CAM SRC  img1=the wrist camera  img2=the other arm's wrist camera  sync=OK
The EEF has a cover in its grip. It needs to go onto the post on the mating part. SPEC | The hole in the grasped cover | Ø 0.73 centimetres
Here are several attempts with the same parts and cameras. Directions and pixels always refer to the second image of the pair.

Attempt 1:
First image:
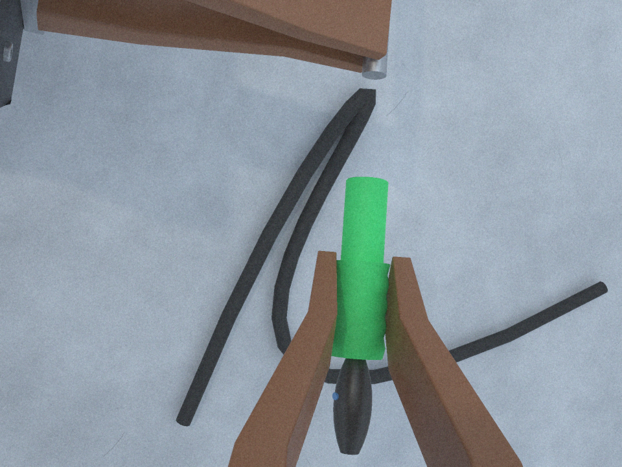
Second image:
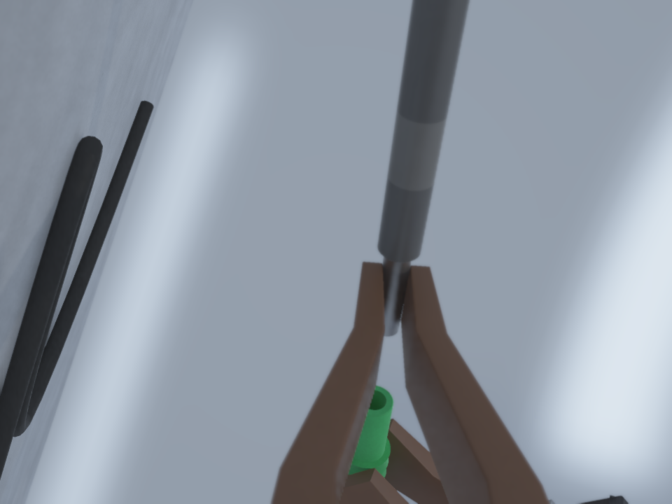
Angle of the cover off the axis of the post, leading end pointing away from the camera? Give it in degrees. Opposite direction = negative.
0
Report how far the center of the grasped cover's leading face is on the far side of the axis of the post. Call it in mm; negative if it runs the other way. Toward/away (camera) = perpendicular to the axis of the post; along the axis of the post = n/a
0.0
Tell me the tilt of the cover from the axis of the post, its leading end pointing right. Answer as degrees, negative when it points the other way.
0
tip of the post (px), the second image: (385, 327)

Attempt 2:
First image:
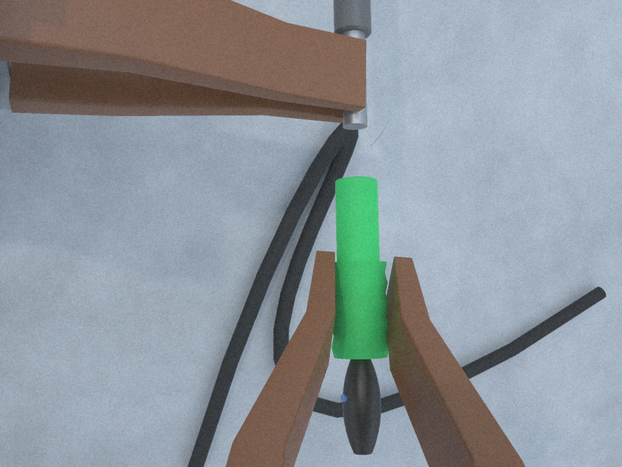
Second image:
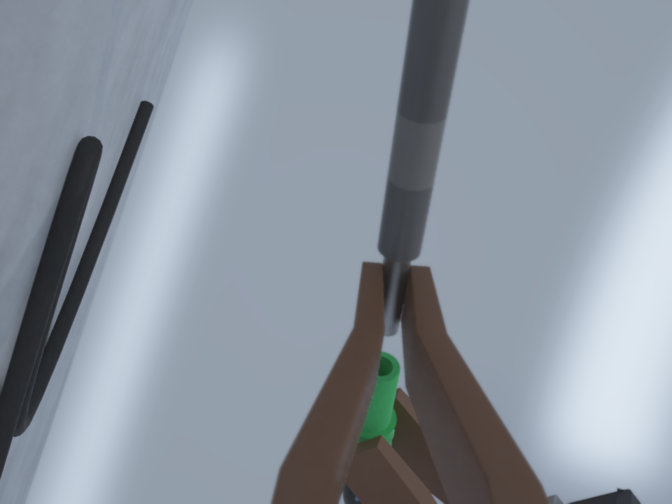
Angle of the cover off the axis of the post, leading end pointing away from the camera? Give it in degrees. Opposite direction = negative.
0
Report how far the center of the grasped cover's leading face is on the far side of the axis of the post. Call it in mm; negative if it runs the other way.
-0.1
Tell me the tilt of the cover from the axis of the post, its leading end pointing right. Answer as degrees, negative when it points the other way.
0
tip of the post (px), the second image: (385, 327)
